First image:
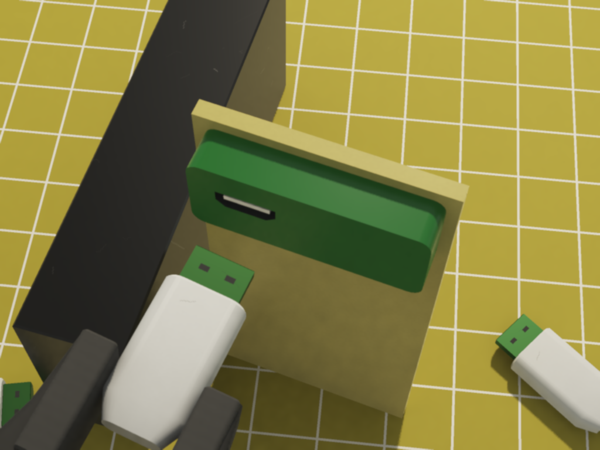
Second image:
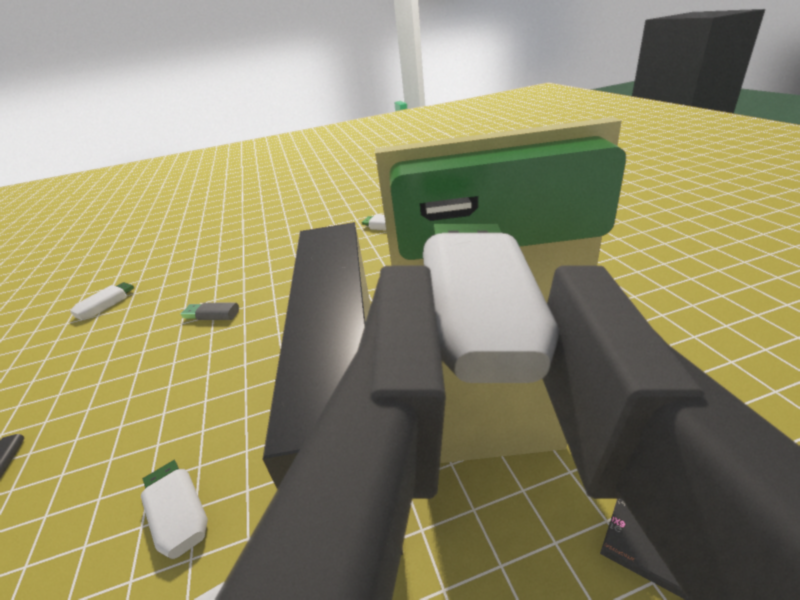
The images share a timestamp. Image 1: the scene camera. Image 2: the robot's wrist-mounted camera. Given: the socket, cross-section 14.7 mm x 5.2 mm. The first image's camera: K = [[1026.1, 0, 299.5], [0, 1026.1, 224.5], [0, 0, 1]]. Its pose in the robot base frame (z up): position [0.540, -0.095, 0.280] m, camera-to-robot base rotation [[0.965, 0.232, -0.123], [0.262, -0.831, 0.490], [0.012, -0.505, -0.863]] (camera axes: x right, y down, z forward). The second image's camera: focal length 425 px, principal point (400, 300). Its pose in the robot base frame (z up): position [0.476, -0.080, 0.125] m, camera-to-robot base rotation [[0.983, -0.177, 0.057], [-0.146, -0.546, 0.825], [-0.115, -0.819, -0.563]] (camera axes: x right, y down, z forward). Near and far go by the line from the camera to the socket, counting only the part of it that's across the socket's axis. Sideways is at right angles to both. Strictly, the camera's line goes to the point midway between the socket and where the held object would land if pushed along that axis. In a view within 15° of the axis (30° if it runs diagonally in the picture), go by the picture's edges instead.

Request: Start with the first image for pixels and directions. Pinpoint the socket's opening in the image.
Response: (245, 207)
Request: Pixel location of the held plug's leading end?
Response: (225, 262)
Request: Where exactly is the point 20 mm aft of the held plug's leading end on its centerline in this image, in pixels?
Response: (183, 339)
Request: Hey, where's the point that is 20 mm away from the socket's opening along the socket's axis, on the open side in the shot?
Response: (209, 281)
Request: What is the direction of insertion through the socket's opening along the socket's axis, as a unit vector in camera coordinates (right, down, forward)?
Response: [0.36, -0.80, 0.48]
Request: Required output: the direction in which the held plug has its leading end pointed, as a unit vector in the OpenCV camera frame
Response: [0.40, -0.79, 0.46]
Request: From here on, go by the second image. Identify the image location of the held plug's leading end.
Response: (464, 232)
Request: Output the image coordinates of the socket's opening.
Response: (449, 209)
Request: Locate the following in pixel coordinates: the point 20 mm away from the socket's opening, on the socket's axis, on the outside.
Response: (462, 245)
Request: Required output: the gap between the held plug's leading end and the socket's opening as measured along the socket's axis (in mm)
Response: 14.5 mm
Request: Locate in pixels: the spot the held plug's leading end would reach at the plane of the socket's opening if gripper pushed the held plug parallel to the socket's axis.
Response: (454, 207)
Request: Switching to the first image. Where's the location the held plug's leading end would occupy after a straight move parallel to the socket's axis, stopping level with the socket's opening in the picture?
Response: (250, 209)
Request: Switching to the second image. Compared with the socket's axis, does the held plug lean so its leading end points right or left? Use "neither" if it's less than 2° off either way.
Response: right
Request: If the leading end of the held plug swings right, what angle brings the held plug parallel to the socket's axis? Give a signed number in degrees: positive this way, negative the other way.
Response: -3
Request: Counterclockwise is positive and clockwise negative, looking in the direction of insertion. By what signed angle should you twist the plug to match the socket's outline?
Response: +7°
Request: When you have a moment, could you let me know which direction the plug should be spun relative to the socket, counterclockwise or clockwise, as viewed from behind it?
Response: Counterclockwise
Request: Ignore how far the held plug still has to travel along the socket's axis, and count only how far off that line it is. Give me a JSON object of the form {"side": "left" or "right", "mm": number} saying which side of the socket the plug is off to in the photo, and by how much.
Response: {"side": "right", "mm": 1.4}
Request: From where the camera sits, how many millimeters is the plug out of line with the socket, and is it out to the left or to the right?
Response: 1.4 mm, to the right
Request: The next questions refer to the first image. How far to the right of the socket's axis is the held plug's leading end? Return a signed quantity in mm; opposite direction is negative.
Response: 1.3
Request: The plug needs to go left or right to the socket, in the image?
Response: Left
